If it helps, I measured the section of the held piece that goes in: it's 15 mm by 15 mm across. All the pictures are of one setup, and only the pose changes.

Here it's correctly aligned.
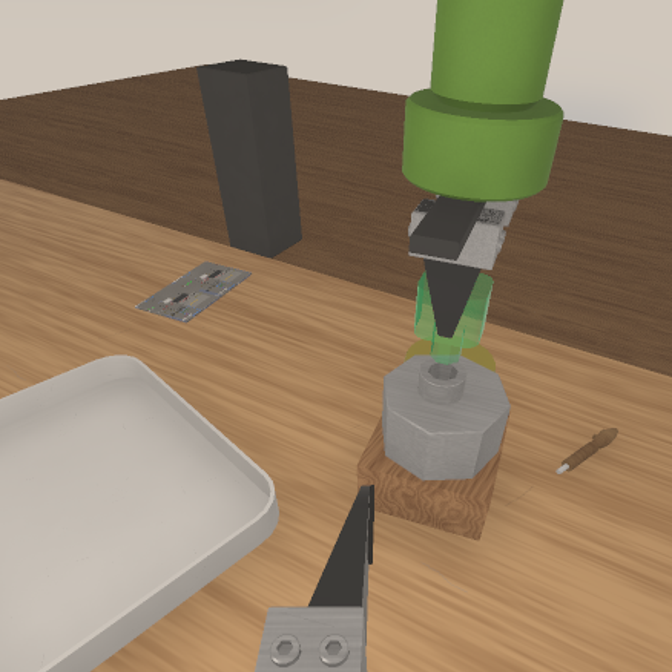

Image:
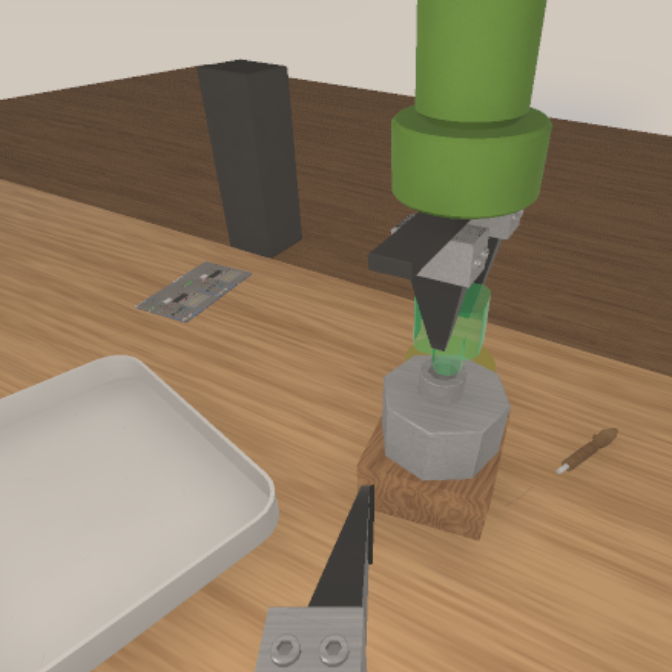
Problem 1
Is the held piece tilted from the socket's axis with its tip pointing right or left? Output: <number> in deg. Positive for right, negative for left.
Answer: 2.9
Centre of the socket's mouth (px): x=443, y=371
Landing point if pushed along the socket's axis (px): x=445, y=376
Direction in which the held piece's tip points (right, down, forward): [0.01, 0.72, 0.70]
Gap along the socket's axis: 6.4 mm

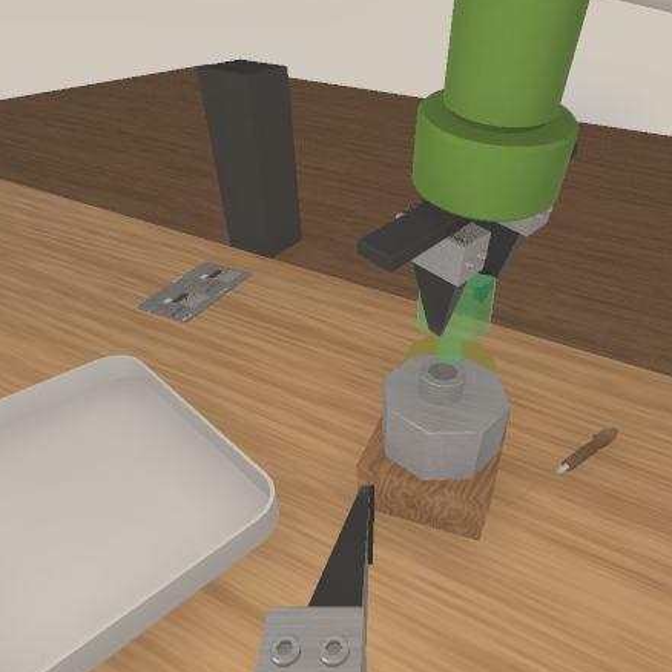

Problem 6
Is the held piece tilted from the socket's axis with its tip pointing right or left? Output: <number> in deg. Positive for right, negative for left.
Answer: 2.7
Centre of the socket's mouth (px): x=443, y=371
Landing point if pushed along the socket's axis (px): x=447, y=372
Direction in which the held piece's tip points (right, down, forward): [-0.03, 0.86, 0.50]
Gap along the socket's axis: 9.5 mm

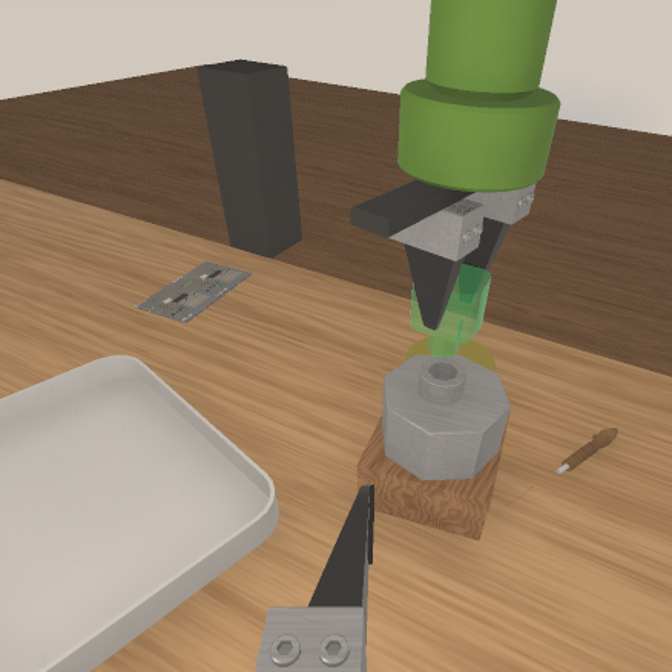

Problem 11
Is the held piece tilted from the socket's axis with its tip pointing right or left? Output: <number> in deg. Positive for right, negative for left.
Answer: 0.0
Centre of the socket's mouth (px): x=443, y=371
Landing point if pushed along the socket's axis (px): x=439, y=370
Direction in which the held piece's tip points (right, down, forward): [-0.04, 0.72, 0.70]
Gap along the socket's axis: 13.2 mm

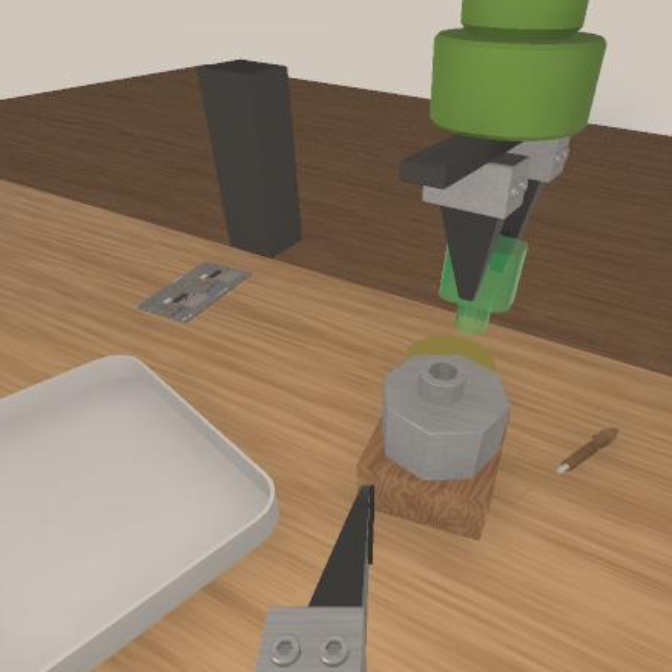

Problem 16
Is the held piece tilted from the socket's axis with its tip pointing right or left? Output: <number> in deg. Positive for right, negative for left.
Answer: -1.9
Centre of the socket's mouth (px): x=443, y=371
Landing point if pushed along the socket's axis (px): x=461, y=375
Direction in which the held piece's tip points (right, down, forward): [-0.10, 0.80, 0.60]
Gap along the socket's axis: 30.0 mm
